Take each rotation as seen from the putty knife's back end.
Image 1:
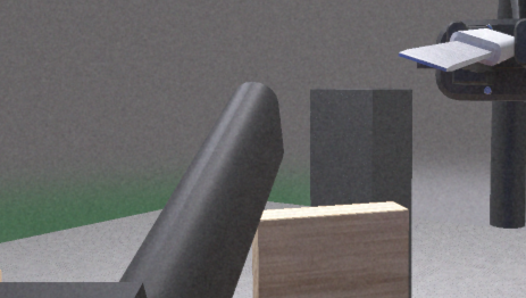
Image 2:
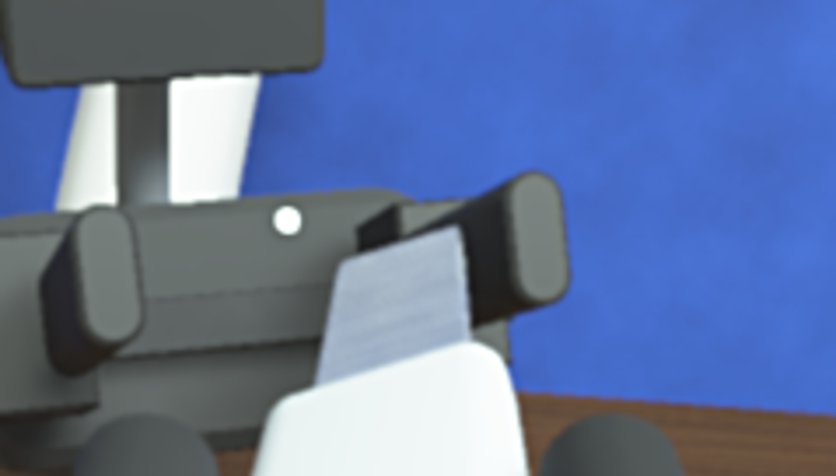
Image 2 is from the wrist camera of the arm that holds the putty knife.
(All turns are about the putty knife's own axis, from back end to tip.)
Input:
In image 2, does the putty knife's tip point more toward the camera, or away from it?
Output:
Away
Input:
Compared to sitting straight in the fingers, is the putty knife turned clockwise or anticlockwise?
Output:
Anticlockwise
